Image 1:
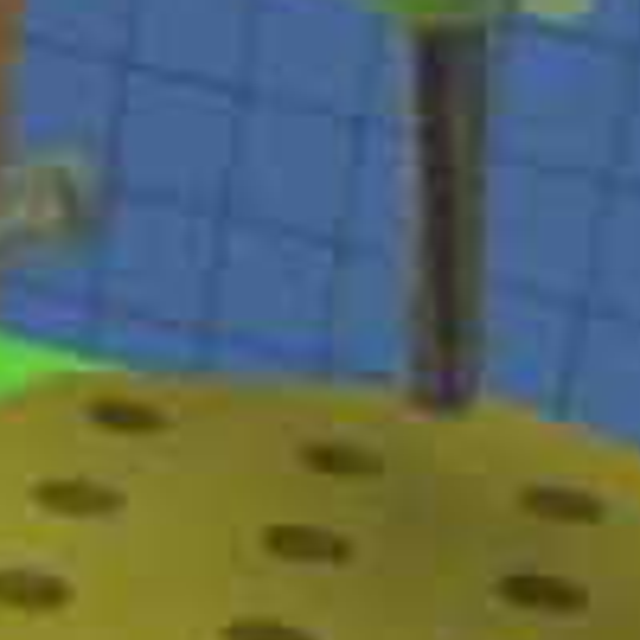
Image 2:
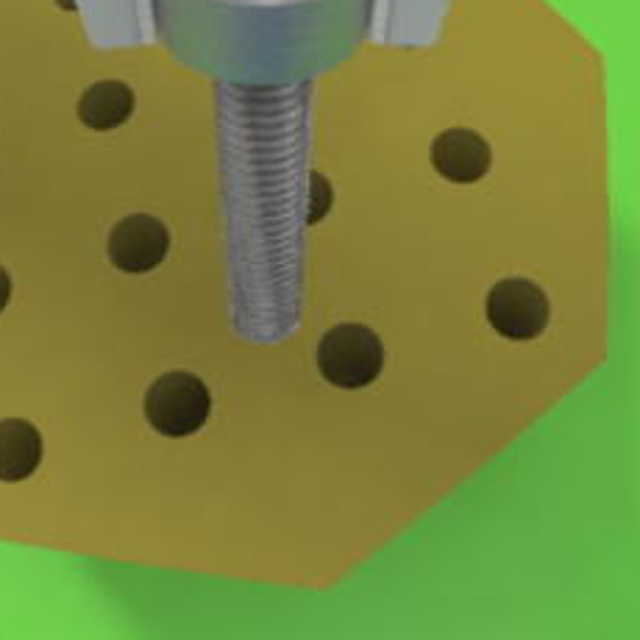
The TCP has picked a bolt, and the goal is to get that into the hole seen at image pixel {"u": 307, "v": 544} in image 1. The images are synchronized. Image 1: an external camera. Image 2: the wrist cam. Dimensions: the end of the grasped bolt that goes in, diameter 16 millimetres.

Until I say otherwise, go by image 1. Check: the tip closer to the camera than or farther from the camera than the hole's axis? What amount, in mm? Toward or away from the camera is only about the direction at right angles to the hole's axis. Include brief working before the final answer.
Image 1: tip at (441, 397), hole at (307, 544)
Image 2: tip at (265, 315), hole at (301, 196)
Let g be the gap along the axis, d the offset away from image 1's camera, and s the offset to the right in image 1
s ≈ 19.6 mm
In image 1 it looks 31.6 mm out along the axis: 0.92 g + 0.4 d - 0.01 s = 31.6
In image 2 it looks -25.5 mm out along the axis: 0.41 g - 0.88 d - 0.23 s = -25.5
Solving: g = 20.1 mm, d = 33.2 mm
So: Farther, 33.2 mm
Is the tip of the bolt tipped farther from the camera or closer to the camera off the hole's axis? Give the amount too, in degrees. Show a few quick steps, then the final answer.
If it were straight, the bolt would be seen about 70° from end-on
It's seen about 57° from end-on
Its top leans 70 - 57 = 13° closer to the camera, so its tip points farther from the camera
So: Farther, 13°
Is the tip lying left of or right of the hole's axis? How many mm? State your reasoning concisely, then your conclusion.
Tip at (441, 397), hole at (307, 544)
Gap along the axis ≈ 20.3 mm
Pushed straight in, it lands at (423, 495)
Its miss has a component of 104.6 px right
Scale that way ≈ 5.32 px/mm
Offset = 104.6 / 5.32 = 19.7 mm
So: Right, 19.7 mm
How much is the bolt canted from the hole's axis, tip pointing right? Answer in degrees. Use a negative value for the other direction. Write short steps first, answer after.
Tip at (441, 397)
50 mm back along its center line: (443, 161)
If it were straight, that would be at (490, 140)
The difference has a component of 43.4 px left
At about 5.56 px/mm, that's 43.4 / 5.56 = 7.8 mm
Its top leans asin(7.8 / 50) = 9° that way, so its tip points right
So: 9
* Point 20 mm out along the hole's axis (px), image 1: (325, 443)
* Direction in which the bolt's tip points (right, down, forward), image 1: [0.06, 0.75, 0.66]
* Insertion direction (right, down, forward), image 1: [-0.13, 0.86, 0.49]
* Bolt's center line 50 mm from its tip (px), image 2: (264, 165)
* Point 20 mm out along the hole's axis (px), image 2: (297, 162)
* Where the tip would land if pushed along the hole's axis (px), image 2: (271, 338)
